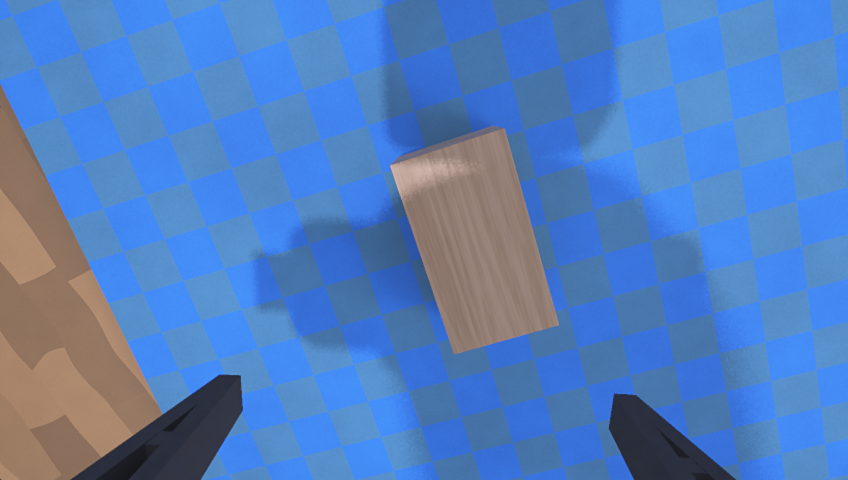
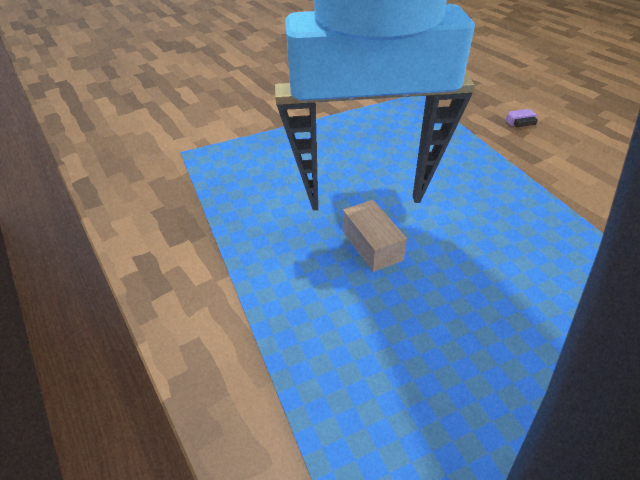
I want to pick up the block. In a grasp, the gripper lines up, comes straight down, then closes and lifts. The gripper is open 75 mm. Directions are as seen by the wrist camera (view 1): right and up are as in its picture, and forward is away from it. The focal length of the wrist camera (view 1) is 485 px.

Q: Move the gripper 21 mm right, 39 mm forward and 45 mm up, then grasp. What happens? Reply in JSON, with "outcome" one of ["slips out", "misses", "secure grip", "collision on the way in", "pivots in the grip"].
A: {"outcome": "secure grip"}

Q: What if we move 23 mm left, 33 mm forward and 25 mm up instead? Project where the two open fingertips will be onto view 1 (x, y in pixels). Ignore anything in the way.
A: (204, 264) and (480, 276)

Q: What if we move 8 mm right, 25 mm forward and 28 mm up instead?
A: (308, 251) and (604, 264)
